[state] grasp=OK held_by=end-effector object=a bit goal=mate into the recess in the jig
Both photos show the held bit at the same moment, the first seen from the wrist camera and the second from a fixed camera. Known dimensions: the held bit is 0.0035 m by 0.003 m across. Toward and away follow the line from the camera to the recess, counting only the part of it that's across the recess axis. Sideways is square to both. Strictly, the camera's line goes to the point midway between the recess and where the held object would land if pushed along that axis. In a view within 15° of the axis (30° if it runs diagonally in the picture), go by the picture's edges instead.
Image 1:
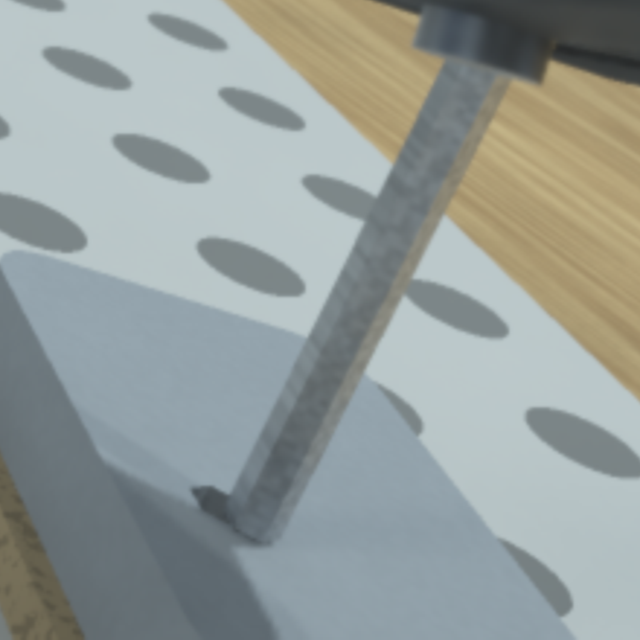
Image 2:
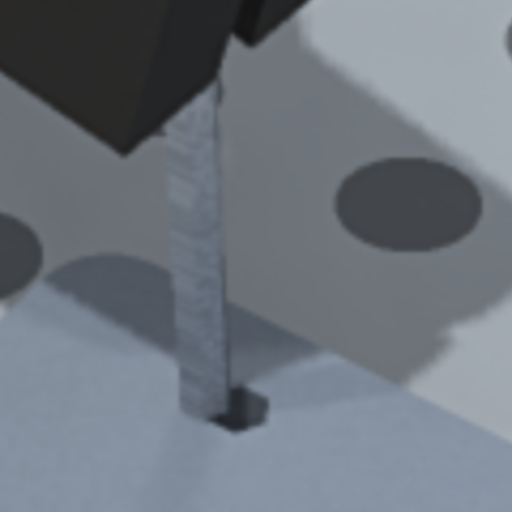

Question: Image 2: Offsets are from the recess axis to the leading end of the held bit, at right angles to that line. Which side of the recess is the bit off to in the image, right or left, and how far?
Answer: Left, 2 mm
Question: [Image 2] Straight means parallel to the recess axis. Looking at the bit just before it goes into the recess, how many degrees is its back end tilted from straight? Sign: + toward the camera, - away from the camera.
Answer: -1.8°
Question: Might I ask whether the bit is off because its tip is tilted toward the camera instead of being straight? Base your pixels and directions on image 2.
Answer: Yes
